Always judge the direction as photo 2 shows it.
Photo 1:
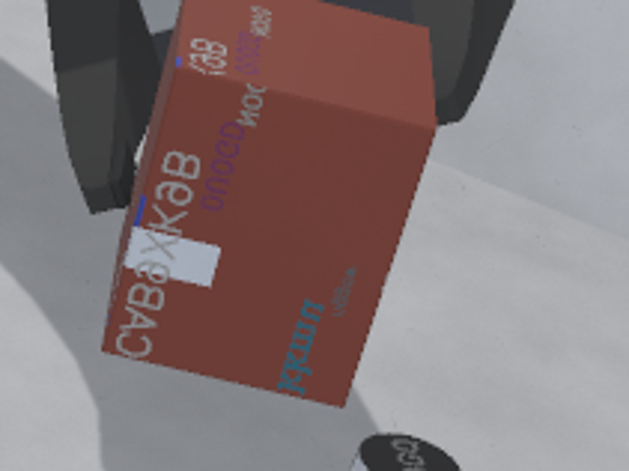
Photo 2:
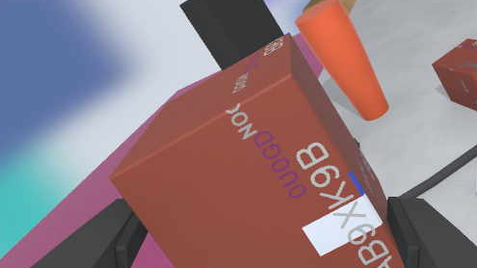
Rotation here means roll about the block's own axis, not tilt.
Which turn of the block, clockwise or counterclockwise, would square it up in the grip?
Clockwise
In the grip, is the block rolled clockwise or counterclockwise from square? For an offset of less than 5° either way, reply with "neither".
Counterclockwise
